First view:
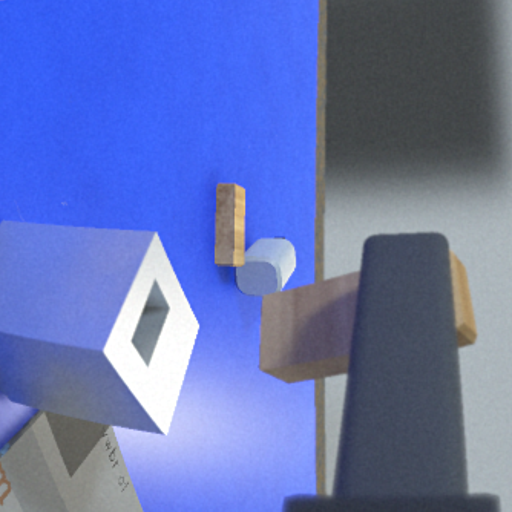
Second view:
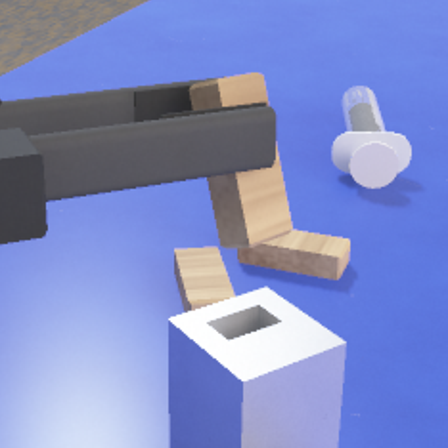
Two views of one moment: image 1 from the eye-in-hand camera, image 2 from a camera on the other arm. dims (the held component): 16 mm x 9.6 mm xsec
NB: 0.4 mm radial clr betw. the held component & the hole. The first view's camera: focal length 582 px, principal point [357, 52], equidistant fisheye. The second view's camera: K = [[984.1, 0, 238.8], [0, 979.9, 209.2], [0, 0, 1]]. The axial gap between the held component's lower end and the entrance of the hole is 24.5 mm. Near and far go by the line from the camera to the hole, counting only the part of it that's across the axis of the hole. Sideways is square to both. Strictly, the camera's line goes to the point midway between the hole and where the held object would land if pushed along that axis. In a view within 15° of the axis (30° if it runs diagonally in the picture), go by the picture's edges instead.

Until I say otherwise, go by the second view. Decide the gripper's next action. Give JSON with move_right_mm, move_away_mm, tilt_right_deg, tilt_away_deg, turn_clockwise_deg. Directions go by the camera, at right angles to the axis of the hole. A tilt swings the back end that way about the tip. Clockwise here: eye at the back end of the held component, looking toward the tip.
{"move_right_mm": -2.7, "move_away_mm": 2.8, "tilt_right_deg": 13, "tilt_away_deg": -17, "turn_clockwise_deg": 14}
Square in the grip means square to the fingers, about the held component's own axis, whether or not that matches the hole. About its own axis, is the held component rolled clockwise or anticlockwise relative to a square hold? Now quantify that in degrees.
Anticlockwise, 25.0°
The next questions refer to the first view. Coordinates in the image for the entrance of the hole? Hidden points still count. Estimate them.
[151, 323]
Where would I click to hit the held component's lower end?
[270, 340]
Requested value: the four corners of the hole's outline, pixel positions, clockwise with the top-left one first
[155, 277], [170, 308], [148, 370], [129, 341]
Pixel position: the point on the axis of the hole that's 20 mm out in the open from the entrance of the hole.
[244, 331]
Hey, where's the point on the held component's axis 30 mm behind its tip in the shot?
[411, 308]
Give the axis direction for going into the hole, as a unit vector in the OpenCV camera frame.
[-0.99, 0.06, 0.10]
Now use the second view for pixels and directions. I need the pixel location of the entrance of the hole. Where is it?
[244, 322]
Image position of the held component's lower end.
[257, 241]
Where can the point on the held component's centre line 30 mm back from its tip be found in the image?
[233, 119]
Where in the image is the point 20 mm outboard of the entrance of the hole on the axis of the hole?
[246, 252]
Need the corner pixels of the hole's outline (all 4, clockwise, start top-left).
[205, 322], [258, 304], [283, 321], [228, 341]
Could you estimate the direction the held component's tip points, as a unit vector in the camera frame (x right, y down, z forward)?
[0.19, 0.97, 0.12]
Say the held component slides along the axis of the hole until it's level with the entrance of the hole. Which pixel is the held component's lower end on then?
[254, 328]
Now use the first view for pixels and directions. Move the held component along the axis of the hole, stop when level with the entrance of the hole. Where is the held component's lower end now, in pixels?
[158, 332]
